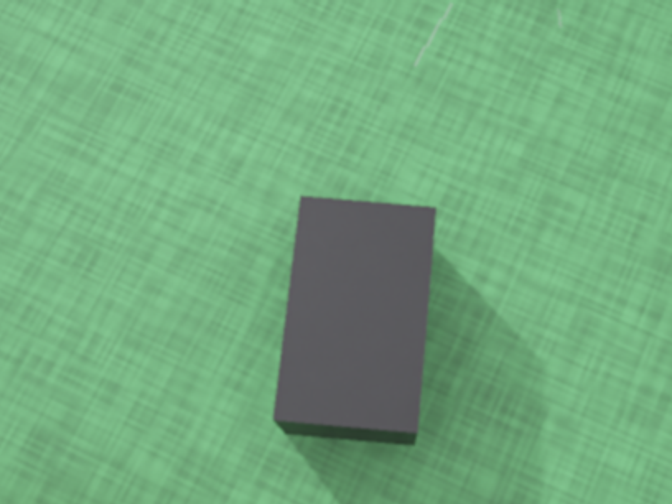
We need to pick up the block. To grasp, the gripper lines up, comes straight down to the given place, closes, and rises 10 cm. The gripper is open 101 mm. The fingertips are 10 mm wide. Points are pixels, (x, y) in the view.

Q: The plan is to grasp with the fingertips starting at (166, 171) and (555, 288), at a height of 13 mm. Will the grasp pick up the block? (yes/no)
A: yes
